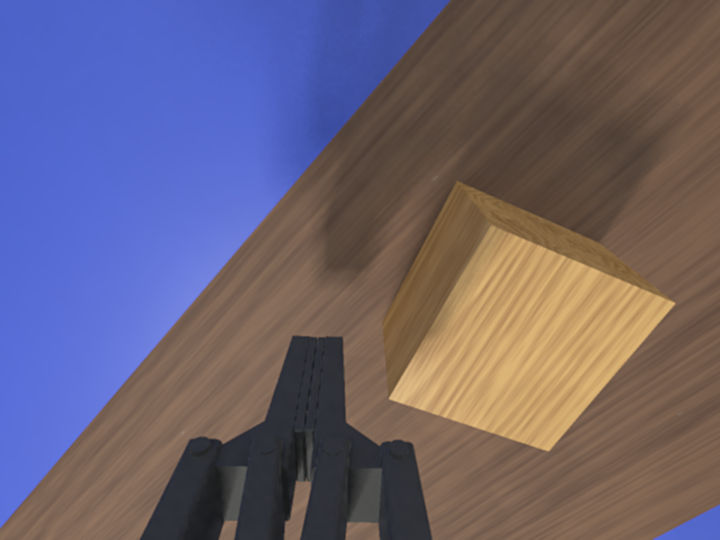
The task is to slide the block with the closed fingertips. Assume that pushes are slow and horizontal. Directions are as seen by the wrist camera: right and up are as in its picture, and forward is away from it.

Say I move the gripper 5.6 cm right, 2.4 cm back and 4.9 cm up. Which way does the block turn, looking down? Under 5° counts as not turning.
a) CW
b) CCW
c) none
a
